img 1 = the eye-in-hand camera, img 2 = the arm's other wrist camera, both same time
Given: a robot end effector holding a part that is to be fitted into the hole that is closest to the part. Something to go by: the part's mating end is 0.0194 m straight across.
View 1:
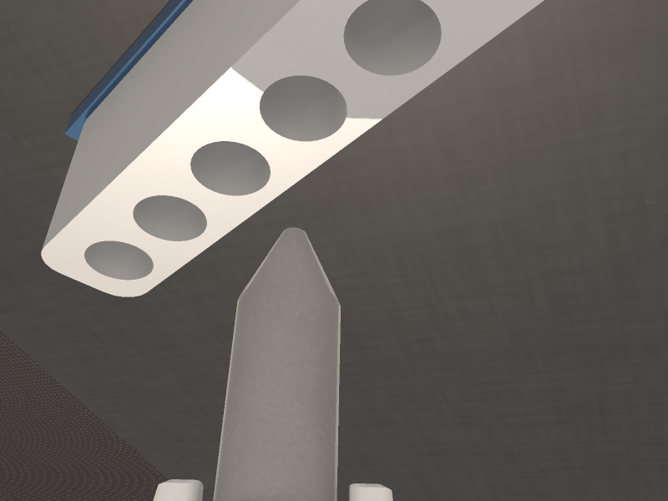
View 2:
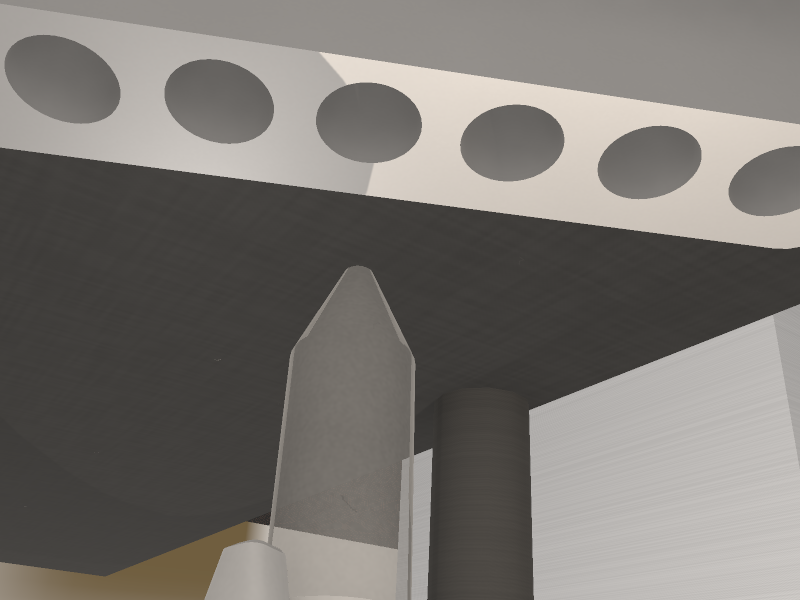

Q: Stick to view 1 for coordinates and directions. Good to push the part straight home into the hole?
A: Yes. It's lined up and straight, so push it straight in.
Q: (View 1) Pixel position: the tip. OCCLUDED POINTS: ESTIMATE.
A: (294,234)
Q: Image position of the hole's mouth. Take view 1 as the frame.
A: (303,110)
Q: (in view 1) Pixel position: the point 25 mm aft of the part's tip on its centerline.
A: (286,343)
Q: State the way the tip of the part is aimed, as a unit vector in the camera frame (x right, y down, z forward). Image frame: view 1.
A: [0.02, -0.80, 0.59]
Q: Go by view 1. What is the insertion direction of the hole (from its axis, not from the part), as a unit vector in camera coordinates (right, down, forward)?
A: [0.02, -0.80, 0.59]
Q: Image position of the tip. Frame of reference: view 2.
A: (358,274)
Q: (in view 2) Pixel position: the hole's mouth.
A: (369,124)
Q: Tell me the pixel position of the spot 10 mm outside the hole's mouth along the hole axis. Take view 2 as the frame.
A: (366,161)
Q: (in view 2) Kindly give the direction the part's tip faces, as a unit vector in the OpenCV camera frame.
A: [0.02, -0.80, 0.60]
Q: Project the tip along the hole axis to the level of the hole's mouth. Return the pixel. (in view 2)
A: (368,124)
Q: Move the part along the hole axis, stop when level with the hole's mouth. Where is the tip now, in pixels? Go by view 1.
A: (303,109)
